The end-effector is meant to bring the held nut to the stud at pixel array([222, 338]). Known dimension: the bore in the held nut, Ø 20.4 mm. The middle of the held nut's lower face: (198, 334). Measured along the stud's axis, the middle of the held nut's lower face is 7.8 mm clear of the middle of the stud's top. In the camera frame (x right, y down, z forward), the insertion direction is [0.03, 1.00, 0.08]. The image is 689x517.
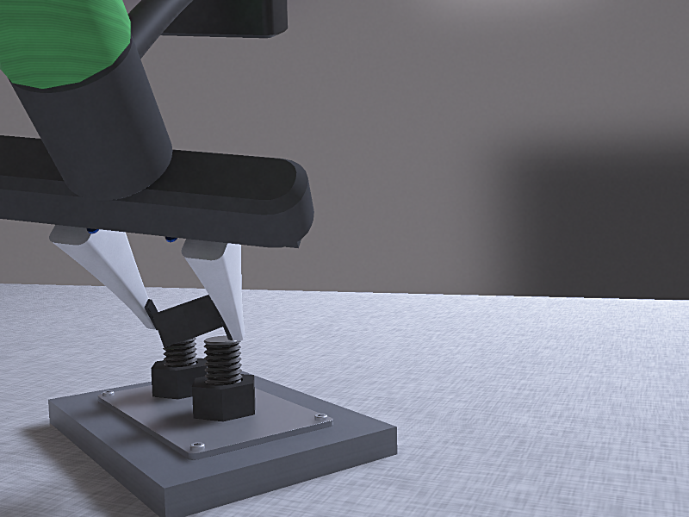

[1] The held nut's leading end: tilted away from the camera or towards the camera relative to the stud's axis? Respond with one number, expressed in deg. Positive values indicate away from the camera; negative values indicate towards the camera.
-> -7

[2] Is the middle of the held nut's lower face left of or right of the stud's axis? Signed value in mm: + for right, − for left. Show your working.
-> Leading end at (198, 334), stud at (222, 338)
Gap along the axis ≈ 7.8 mm
Pushed straight on, it lands at (198, 349)
Its miss has a component of 23.6 px left
Scale that way ≈ 1.97 px/mm
Offset = 23.6 / 1.97 = 12.0 mm
=> -12.0

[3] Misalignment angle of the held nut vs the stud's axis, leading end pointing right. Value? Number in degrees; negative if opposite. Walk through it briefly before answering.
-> Leading end at (198, 334)
10 mm back along its center line: (191, 315)
If it were straight, that would be at (197, 314)
The difference has a component of 5.9 px left
At about 2.06 px/mm, that's 5.9 / 2.06 = 2.9 mm
Its top leans asin(2.9 / 10) = 17° that way, so its leading end points right
=> 17

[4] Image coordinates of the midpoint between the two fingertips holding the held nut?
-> (195, 331)

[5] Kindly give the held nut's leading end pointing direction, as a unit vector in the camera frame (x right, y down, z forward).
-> [0.33, 0.94, 0.02]

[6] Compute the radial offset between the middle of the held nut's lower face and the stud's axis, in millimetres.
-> 28.6 mm
